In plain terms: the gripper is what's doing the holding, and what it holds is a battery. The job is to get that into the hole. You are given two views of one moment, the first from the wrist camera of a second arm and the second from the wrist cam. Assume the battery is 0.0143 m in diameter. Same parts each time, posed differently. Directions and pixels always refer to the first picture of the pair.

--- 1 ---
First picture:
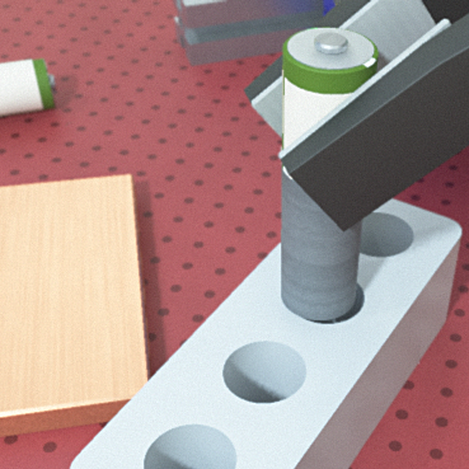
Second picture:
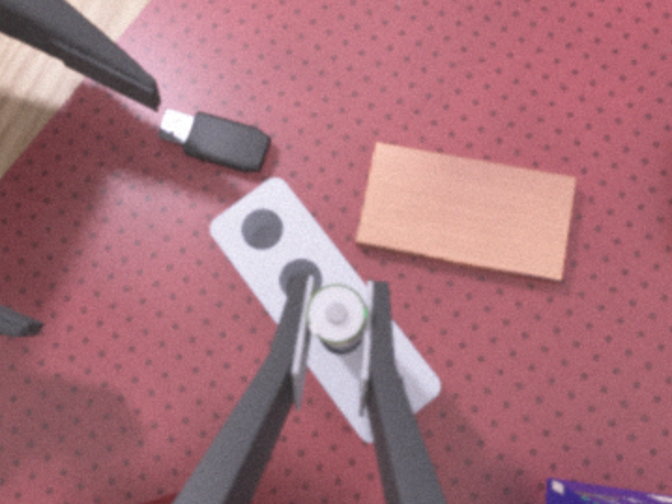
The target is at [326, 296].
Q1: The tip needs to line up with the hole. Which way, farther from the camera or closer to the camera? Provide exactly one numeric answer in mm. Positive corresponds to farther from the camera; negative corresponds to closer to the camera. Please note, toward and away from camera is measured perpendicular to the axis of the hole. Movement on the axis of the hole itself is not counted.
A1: 0.5
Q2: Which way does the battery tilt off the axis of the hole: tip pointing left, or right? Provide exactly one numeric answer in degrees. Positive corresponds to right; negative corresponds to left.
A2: -1
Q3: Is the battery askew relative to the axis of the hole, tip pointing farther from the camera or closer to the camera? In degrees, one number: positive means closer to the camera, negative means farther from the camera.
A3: 1
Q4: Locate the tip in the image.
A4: [318, 295]
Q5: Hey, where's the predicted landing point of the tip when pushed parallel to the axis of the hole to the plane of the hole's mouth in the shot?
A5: [318, 298]

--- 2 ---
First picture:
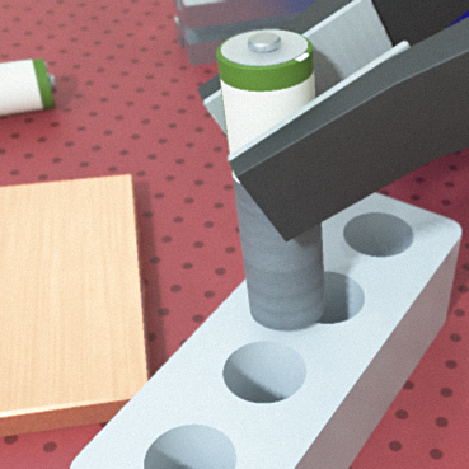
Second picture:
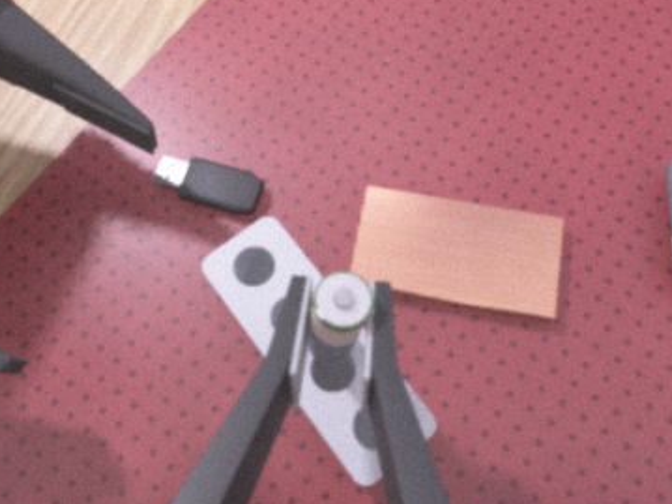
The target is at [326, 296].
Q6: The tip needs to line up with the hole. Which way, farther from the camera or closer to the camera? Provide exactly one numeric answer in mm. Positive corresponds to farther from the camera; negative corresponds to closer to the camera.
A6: 4.0
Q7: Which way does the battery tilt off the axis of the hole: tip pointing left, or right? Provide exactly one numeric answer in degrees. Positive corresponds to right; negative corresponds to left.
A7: 4
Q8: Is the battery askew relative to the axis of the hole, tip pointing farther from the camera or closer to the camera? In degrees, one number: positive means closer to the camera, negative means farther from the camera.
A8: 5
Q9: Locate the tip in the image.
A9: [287, 307]
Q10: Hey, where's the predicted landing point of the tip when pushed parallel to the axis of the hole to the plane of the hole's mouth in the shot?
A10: [287, 310]

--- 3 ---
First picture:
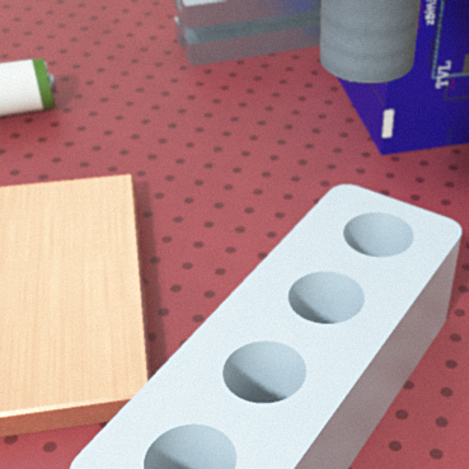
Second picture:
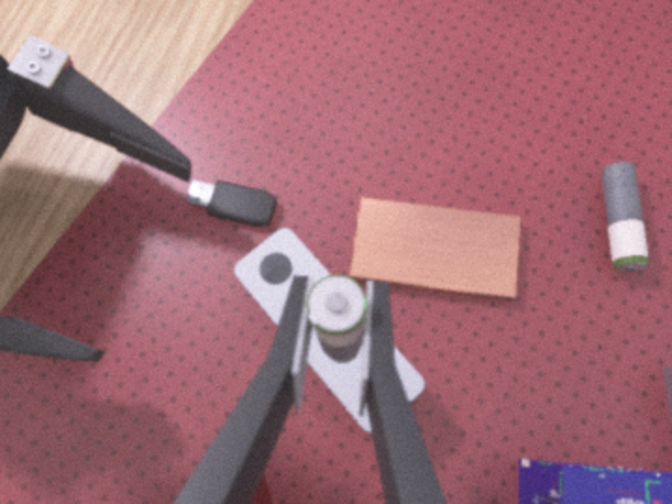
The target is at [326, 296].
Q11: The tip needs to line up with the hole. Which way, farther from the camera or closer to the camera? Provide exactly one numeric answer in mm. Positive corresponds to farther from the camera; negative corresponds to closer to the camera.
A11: -2.6
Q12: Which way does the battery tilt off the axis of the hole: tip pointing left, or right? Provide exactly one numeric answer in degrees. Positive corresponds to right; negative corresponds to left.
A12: 0
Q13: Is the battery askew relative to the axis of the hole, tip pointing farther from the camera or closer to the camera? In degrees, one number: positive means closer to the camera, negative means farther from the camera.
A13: 0
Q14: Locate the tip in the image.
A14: [366, 61]
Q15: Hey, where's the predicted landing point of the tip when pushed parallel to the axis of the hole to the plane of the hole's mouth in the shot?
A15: [351, 289]
